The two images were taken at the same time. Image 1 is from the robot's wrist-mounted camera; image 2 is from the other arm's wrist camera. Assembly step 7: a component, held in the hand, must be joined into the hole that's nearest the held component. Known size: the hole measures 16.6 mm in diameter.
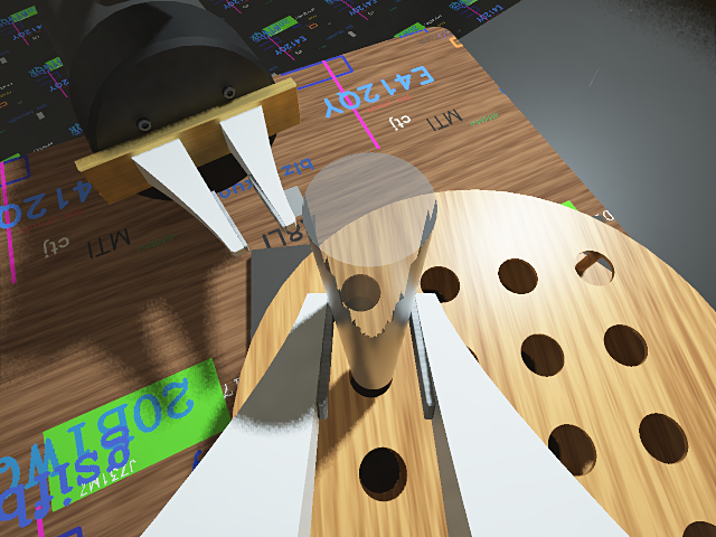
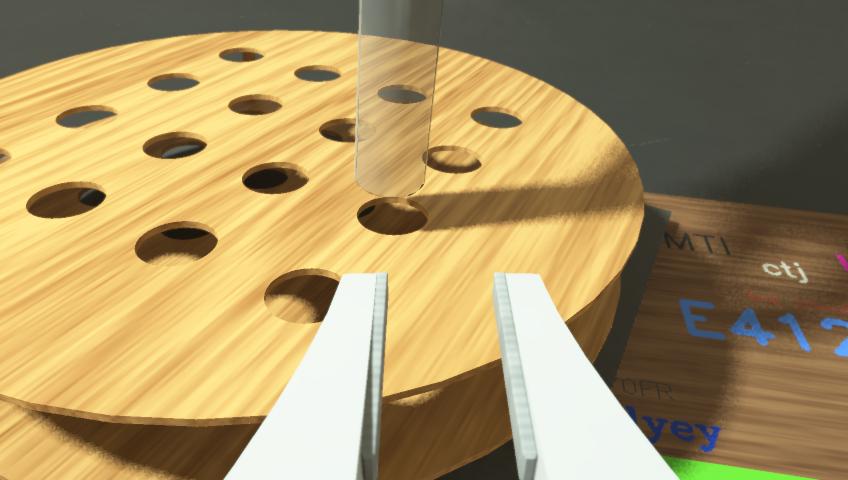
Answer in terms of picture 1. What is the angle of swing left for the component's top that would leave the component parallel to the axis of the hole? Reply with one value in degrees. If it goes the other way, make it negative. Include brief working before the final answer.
Bottom at [372, 367]
50 mm back along its center line: [371, 328]
If it were straight, that would be at [380, 327]
The difference has a component of 8.2 px left
At about 4.19 px/mm, that's 8.2 / 4.19 = 2.0 mm
Its top leans asin(2.0 / 50) = 2° that way, so its bottom points right
=> -2
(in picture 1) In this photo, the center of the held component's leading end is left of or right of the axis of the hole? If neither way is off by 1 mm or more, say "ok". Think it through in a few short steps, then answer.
Bottom at [372, 367], hole at [370, 374]
Gap along the axis ≈ 9.3 mm
Pushed straight in, it lands at [371, 371]
Its miss has a component of 1.1 px right
Scale that way ≈ 2.65 px/mm
Offset = 1.1 / 2.65 = 0.4 mm
=> ok
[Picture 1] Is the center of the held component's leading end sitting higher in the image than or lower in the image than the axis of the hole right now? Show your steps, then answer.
Bottom at [372, 367], hole at [370, 374]
Gap along the axis ≈ 9.3 mm
Pushed straight in, it lands at [371, 371]
Its miss has a component of 3.0 px up in the image
Scale that way ≈ 2.71 px/mm
Offset = 3.0 / 2.71 = 1.1 mm
=> higher
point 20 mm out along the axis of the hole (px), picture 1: [372, 364]
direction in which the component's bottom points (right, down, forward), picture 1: [0.04, 0.42, 0.91]
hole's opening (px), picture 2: [392, 215]
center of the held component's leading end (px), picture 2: [389, 181]
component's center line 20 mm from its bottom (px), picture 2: [395, 96]
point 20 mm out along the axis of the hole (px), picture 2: [395, 136]
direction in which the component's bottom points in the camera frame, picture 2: [-0.09, 0.82, 0.57]
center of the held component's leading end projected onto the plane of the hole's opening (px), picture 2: [388, 216]
